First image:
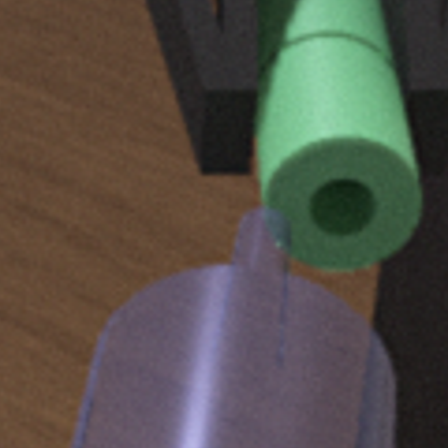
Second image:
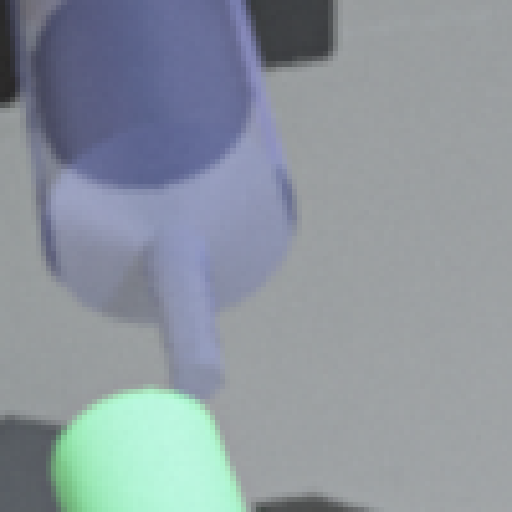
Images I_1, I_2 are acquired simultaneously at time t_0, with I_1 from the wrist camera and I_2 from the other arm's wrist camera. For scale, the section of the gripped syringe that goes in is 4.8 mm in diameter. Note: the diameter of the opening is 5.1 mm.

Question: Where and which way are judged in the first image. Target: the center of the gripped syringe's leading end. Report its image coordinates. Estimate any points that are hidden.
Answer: (265, 228)
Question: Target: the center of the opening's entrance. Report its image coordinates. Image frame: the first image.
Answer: (342, 207)
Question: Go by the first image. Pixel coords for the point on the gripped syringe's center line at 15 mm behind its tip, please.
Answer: (247, 355)
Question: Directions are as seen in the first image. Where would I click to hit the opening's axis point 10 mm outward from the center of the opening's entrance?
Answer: (353, 280)
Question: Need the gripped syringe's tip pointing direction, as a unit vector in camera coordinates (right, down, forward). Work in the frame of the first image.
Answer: [0.13, -0.55, 0.82]
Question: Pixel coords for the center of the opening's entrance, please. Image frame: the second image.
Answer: (132, 450)
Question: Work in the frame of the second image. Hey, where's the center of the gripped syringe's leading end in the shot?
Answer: (198, 382)
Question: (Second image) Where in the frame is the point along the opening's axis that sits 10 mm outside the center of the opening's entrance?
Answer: (101, 356)
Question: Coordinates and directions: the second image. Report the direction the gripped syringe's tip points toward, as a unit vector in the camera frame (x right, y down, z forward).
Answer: [0.00, 0.66, -0.75]
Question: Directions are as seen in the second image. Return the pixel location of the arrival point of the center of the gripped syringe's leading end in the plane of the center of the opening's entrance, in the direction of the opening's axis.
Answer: (214, 426)
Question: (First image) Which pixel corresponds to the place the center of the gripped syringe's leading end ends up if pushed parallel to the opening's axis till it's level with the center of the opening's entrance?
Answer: (262, 195)
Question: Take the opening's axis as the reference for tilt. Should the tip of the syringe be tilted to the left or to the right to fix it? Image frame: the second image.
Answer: The tip should be tilted to the right.
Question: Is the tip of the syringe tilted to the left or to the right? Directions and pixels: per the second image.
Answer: The tip is tilted to the left.
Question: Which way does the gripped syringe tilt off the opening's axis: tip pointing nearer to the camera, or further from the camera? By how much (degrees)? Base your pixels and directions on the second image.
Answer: 5 degrees nearer
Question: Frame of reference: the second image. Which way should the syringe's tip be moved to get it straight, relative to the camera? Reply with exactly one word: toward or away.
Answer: away
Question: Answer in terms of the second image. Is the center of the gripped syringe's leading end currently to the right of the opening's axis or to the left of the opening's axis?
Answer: right
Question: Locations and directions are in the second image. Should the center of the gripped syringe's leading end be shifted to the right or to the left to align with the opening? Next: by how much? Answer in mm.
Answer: 6.1 mm left
